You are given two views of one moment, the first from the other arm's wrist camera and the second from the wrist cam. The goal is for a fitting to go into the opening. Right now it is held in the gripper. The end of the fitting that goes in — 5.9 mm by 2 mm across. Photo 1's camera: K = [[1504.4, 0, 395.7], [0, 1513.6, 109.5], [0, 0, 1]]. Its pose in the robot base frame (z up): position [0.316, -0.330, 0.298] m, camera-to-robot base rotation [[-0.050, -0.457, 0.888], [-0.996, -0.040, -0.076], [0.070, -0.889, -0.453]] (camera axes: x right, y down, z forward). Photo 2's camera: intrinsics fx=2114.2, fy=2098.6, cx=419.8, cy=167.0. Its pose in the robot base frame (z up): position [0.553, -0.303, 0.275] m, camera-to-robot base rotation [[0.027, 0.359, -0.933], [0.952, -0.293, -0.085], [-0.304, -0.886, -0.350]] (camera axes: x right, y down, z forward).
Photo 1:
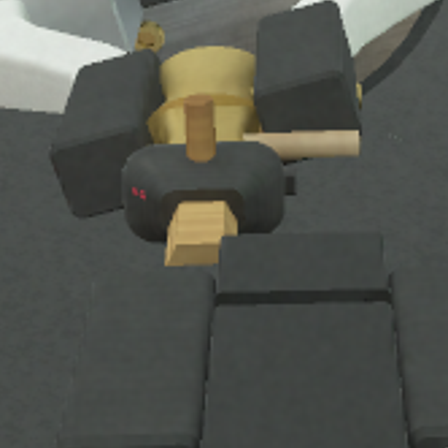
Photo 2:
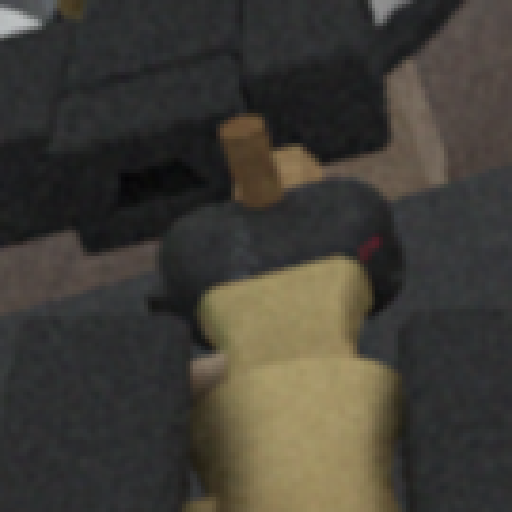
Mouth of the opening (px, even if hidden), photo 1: (302, 277)
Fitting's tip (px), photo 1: (199, 254)
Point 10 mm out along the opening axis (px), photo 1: (301, 220)
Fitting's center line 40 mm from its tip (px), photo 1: (211, 94)
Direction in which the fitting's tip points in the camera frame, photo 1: [0.09, 0.34, -0.94]
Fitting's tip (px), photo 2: (274, 164)
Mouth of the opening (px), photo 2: (157, 184)
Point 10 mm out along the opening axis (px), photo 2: (148, 251)
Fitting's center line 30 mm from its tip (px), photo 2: (294, 421)
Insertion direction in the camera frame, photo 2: [-0.06, -0.42, 0.90]
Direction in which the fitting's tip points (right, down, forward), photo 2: [-0.10, -0.46, 0.88]
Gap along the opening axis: 0.003 m
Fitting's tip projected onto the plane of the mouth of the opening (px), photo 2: (274, 145)
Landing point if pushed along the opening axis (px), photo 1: (197, 272)
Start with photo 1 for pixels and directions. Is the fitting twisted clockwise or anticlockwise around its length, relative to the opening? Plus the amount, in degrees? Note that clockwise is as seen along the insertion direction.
Clockwise, 1 degree
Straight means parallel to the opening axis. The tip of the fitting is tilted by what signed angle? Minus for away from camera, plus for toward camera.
+3°
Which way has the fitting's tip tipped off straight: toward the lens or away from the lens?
Toward the lens, by 3°.
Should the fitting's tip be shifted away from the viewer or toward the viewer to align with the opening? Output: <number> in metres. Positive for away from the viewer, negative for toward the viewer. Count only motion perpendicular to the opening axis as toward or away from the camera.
0.000
